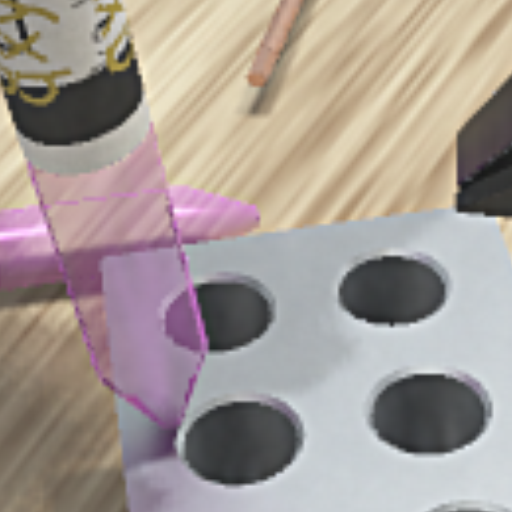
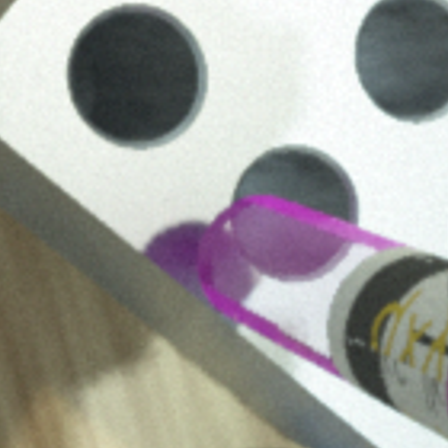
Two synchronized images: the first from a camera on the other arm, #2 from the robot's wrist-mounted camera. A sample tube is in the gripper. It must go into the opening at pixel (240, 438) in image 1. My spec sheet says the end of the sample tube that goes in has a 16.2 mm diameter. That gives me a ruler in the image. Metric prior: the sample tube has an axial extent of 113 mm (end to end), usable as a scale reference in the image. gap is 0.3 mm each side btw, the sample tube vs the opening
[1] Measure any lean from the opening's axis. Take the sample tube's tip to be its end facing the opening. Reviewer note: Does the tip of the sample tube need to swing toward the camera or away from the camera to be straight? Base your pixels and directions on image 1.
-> The tip needs to swing 4.1° toward the camera.
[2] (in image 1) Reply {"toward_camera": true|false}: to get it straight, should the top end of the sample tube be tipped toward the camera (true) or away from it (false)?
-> {"toward_camera": false}
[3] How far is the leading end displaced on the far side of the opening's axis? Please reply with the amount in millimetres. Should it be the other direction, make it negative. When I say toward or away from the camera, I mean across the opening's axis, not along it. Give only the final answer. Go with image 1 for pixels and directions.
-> 6
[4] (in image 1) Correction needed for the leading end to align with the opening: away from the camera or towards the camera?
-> Towards
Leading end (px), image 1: (169, 417)
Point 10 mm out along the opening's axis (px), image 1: (234, 388)
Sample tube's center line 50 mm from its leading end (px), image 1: (95, 164)
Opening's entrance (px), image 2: (296, 213)
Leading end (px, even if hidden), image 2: (220, 241)
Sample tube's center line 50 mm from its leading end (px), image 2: (375, 313)
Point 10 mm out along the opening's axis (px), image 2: (325, 215)
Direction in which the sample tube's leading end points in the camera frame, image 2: [-0.46, -0.18, 0.87]
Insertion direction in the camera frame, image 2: [-0.46, -0.07, 0.88]
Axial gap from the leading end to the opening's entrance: 0 mm
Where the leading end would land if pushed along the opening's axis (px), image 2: (219, 241)
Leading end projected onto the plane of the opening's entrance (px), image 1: (170, 419)
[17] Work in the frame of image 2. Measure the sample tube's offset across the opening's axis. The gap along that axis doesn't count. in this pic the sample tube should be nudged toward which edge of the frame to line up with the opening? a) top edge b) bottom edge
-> a
